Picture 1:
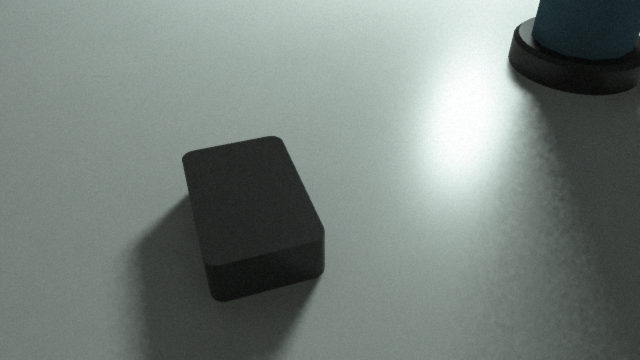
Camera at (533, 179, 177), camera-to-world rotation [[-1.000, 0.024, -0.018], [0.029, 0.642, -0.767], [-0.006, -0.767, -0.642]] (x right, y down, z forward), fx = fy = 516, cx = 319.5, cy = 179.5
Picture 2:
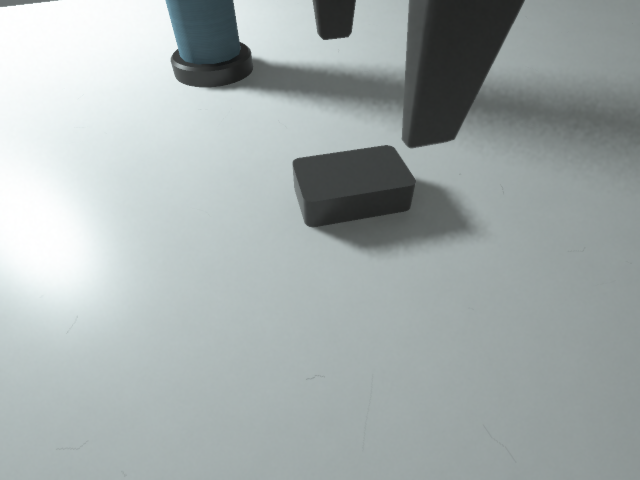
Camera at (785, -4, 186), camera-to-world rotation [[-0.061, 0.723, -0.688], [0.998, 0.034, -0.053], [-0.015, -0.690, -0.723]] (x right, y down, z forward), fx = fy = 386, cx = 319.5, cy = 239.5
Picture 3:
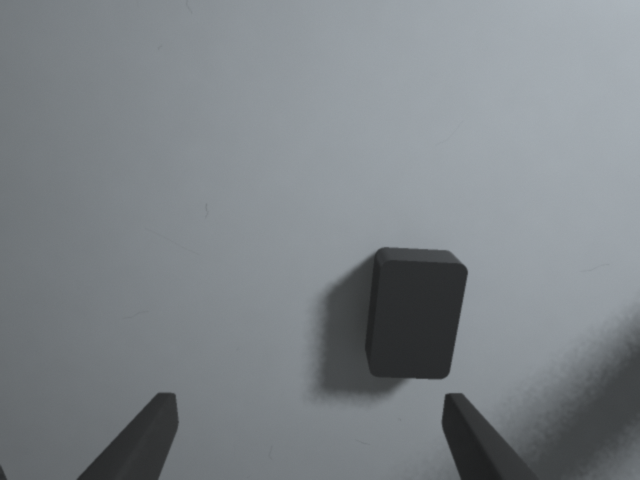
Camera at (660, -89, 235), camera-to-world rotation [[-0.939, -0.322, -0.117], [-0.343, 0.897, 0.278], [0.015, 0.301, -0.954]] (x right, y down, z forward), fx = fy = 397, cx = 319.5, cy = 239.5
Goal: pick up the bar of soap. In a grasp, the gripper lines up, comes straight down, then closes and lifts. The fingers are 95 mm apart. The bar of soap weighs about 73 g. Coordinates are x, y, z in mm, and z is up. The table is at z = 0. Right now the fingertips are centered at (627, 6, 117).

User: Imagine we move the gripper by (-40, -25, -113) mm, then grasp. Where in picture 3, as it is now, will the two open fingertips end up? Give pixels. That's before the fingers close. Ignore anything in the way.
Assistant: (309, 266) and (461, 267)

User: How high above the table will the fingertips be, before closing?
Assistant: 4 mm

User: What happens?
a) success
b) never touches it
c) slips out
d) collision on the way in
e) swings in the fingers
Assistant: a
